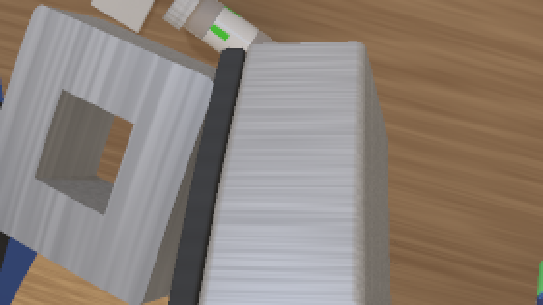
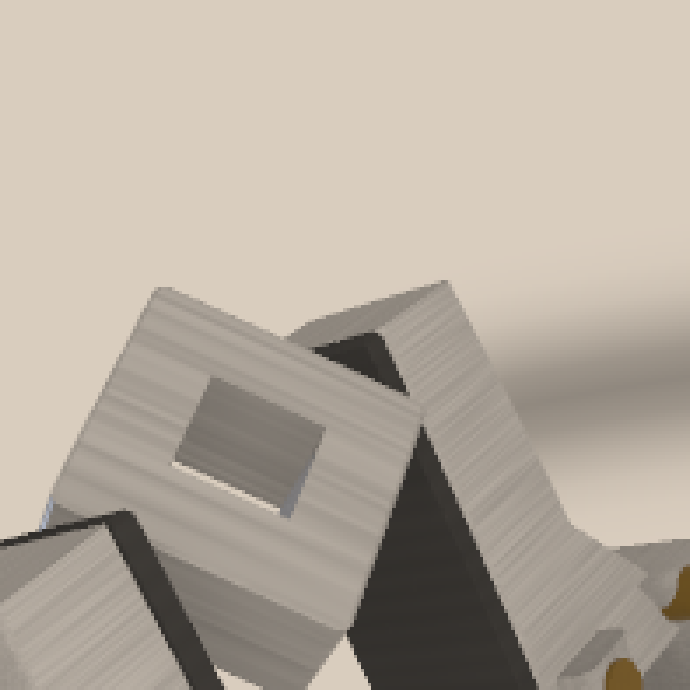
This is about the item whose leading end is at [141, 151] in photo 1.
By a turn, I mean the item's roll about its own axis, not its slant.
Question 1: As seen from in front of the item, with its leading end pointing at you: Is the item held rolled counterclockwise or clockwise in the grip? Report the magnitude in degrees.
22° counterclockwise
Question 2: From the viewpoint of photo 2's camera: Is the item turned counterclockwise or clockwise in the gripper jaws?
counterclockwise
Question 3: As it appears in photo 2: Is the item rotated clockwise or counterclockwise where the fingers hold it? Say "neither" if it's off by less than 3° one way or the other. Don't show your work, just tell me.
counterclockwise
